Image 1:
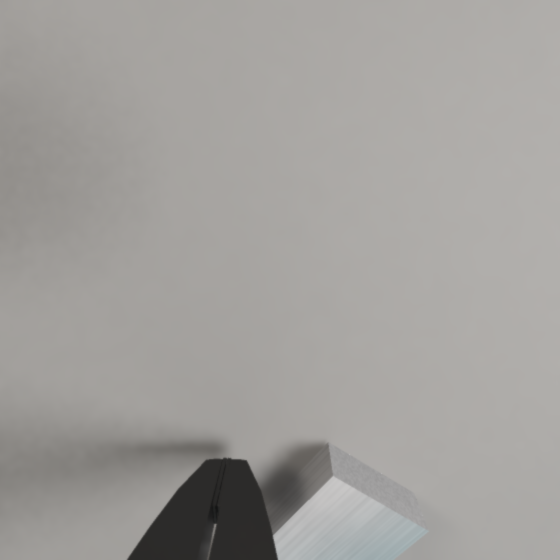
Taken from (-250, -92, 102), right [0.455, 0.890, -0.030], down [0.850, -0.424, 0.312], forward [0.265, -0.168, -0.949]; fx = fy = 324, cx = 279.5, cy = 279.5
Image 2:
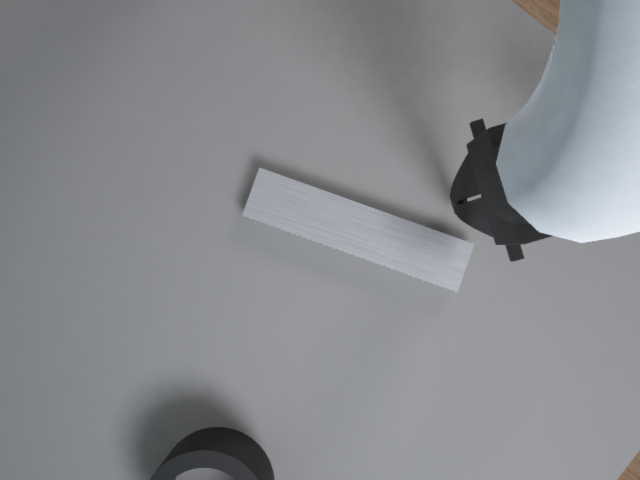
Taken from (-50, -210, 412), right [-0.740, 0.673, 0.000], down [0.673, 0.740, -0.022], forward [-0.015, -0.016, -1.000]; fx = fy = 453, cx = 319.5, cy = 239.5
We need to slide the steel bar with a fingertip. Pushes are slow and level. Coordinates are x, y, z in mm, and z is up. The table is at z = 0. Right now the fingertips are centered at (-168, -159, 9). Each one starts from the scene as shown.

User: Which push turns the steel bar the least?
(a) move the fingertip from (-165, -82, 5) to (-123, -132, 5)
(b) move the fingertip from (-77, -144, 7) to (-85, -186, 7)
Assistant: (a)

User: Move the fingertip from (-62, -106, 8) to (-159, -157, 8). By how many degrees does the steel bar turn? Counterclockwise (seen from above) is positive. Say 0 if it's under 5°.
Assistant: 33

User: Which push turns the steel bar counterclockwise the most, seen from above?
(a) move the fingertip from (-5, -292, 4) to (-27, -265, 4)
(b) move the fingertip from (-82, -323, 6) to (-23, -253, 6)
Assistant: (b)

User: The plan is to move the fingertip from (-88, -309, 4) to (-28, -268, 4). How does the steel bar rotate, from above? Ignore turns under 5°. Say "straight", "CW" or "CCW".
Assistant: CCW

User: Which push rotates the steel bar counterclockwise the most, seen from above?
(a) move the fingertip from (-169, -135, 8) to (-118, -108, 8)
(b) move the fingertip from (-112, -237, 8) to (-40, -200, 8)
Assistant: (b)

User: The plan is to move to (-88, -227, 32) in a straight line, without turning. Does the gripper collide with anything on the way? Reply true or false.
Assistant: false

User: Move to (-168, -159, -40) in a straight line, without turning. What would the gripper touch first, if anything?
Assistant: The table
